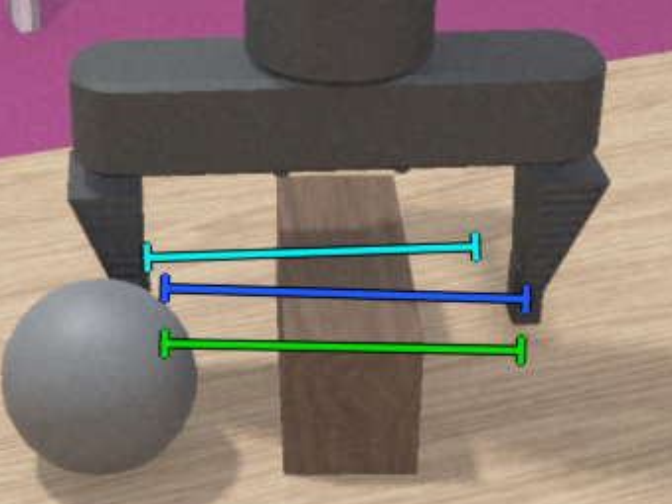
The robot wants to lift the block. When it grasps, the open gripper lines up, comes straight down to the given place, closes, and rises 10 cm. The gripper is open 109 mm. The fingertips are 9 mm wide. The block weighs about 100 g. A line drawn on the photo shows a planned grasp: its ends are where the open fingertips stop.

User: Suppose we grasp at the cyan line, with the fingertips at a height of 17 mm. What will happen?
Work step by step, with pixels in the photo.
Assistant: Open fingertips: [147, 257] and [475, 246]
Way in: clear.
The fingers overlap it by 27 mm from their tips.
Width at the pads: 37 mm
Once gripped, the pads press on it head-on.
Weight: about 100 g
Center of mass: [342, 315], 51 mm horizontally from the middle of where it's gripped
The pads can hold that.
Answer: It's held firmly, and lifts cleanly.
